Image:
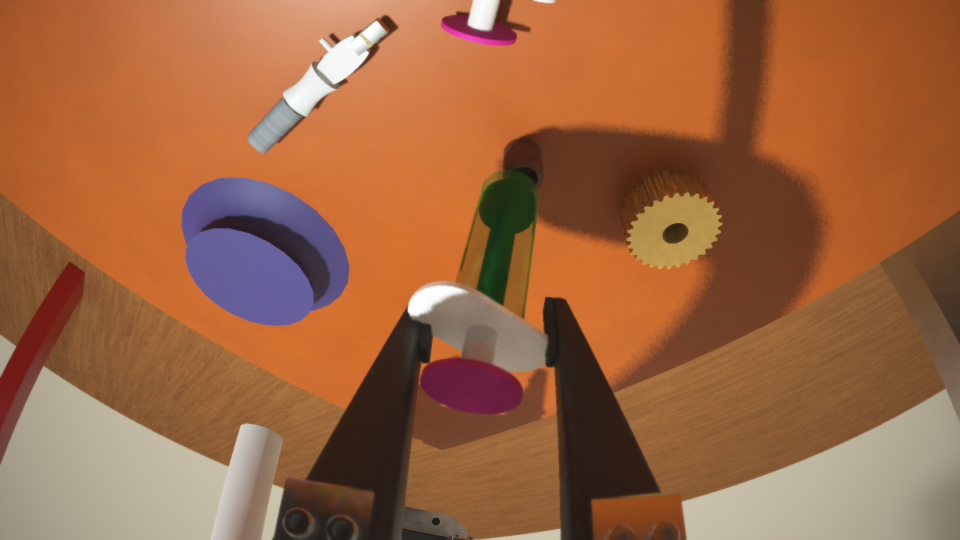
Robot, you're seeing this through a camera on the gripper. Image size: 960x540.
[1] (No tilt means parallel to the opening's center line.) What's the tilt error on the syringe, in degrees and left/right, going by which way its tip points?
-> 7° right

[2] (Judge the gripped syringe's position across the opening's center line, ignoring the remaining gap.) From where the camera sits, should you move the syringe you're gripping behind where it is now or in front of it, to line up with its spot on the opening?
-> Behind

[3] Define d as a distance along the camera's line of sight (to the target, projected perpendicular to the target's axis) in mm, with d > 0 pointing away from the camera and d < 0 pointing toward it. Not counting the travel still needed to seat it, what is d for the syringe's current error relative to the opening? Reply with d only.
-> -2

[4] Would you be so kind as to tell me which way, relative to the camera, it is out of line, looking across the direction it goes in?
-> Toward the camera

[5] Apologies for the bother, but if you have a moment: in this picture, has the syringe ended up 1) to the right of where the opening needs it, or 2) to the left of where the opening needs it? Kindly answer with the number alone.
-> 2

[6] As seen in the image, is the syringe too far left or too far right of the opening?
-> Too far left
